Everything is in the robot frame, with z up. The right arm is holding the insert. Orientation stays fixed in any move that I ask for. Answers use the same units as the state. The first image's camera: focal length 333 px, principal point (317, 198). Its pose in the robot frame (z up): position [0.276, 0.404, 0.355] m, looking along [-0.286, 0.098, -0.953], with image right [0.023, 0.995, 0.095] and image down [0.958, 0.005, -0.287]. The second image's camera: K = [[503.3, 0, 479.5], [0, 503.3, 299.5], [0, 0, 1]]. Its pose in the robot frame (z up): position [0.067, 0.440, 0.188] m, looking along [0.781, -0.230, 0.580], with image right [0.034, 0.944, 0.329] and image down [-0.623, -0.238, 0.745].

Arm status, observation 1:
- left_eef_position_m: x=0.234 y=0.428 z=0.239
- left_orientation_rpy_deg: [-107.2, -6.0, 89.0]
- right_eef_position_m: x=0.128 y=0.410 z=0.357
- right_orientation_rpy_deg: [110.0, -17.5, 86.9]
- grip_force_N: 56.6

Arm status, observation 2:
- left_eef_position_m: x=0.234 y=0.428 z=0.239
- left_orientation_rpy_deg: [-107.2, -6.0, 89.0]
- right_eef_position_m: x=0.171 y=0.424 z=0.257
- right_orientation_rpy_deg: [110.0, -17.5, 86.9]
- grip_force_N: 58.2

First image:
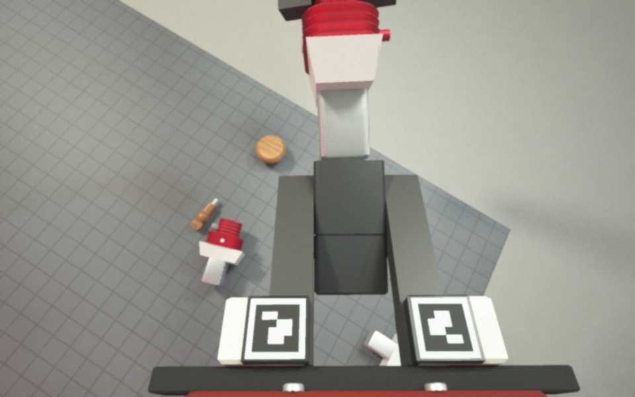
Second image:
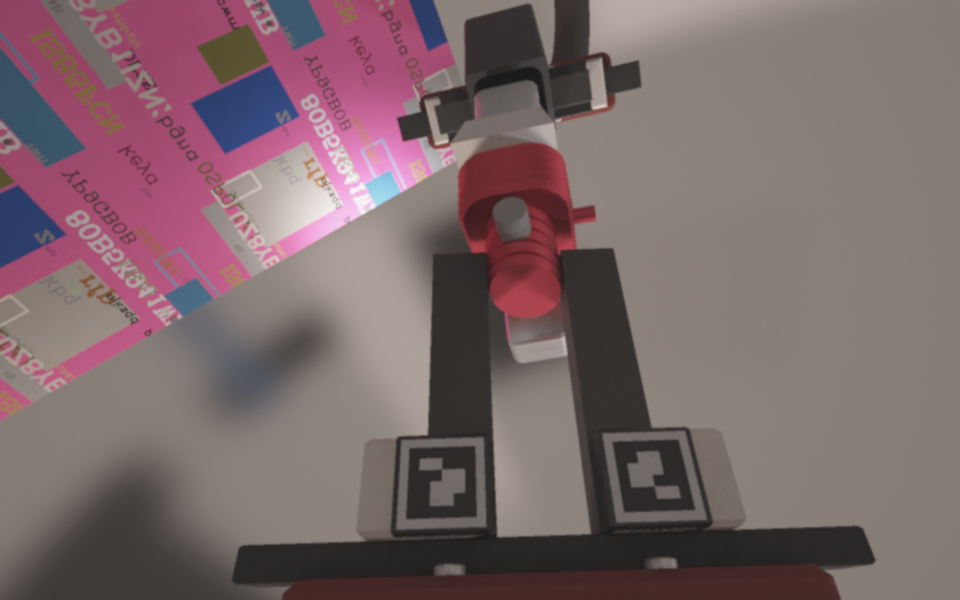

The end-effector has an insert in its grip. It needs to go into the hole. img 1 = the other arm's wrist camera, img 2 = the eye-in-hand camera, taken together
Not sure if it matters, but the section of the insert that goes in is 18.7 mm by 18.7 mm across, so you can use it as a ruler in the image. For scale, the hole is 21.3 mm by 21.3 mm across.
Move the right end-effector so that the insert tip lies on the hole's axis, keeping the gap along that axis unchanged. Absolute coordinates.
x=0.171 y=0.425 z=0.257
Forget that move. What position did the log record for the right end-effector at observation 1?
x=0.128 y=0.410 z=0.357
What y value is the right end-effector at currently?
0.424
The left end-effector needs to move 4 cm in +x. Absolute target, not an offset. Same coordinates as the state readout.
x=0.274 y=0.428 z=0.239
